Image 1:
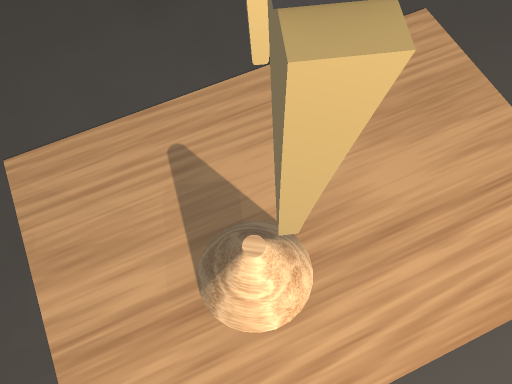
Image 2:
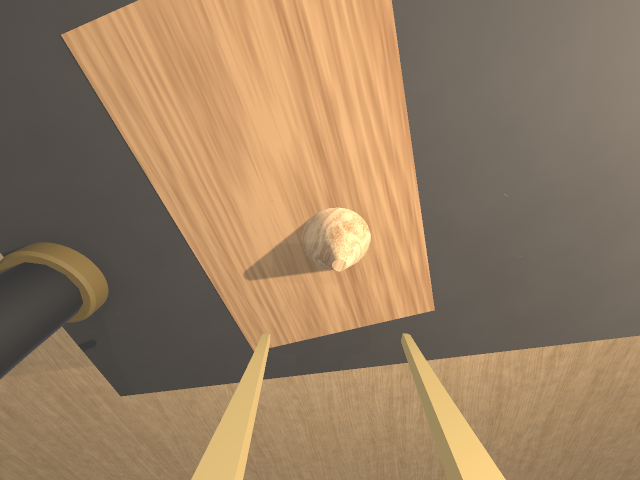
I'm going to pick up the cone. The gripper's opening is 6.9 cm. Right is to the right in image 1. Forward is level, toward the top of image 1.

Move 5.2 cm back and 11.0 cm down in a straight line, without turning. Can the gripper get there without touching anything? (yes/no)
no
